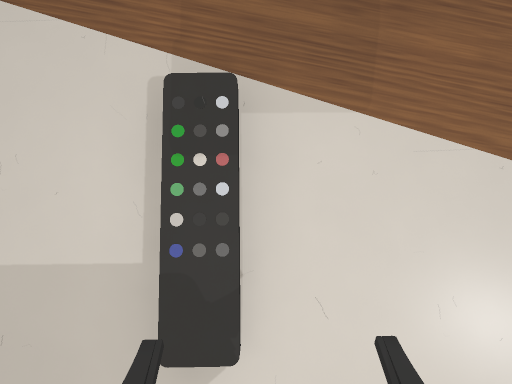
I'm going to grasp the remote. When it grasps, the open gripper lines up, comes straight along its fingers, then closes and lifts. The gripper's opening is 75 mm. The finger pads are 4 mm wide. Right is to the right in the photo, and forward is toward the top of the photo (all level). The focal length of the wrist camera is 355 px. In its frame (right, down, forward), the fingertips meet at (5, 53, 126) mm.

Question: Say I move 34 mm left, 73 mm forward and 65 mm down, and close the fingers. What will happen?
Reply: It's held firmly, and lifts cleanly.

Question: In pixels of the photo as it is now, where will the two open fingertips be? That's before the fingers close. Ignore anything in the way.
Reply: (135, 173) and (269, 172)

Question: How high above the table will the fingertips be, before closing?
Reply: 6 mm

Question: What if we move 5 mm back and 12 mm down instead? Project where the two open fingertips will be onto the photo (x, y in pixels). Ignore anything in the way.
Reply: (170, 348) and (364, 345)

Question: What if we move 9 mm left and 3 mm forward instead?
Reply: (138, 331) and (348, 328)

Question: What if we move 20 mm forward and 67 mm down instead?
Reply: (194, 269) and (331, 268)

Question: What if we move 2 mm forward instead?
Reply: (163, 334) and (374, 331)

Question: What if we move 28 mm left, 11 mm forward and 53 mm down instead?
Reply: (135, 290) and (283, 288)

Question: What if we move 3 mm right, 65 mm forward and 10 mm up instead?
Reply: (170, 157) and (382, 155)

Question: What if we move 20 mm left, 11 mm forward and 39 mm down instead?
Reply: (141, 294) and (302, 292)
